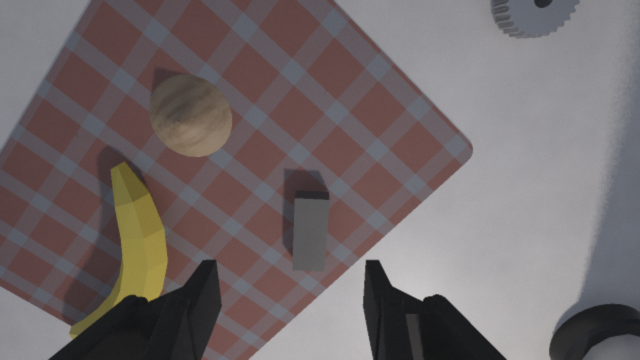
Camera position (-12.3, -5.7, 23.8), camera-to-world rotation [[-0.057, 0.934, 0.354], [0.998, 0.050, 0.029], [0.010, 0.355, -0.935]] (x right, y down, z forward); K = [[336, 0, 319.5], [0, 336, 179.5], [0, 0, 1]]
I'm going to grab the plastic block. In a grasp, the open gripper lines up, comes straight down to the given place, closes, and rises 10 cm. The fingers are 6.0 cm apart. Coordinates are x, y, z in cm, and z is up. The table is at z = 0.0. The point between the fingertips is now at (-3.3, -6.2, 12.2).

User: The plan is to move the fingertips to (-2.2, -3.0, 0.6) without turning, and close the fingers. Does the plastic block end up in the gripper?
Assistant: No.

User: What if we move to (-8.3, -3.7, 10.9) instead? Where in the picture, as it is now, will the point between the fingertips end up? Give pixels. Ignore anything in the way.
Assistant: (359, 161)

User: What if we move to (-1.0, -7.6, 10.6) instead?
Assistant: (264, 298)

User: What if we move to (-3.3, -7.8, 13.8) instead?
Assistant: (244, 309)

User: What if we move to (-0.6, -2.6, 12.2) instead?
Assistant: (370, 337)

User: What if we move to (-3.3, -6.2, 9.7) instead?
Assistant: (295, 250)

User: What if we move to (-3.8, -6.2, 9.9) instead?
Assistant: (295, 242)

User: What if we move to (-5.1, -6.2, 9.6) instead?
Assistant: (296, 215)

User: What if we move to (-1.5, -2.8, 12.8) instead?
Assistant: (371, 331)
